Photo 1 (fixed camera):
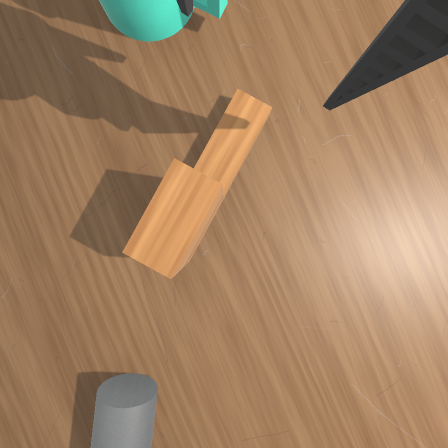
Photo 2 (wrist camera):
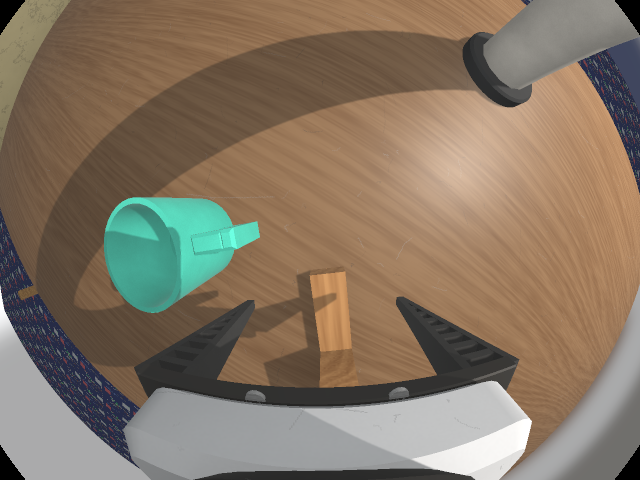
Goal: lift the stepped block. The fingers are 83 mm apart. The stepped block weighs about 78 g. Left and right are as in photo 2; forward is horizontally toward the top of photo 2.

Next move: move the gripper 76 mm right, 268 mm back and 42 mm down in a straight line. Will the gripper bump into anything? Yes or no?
No
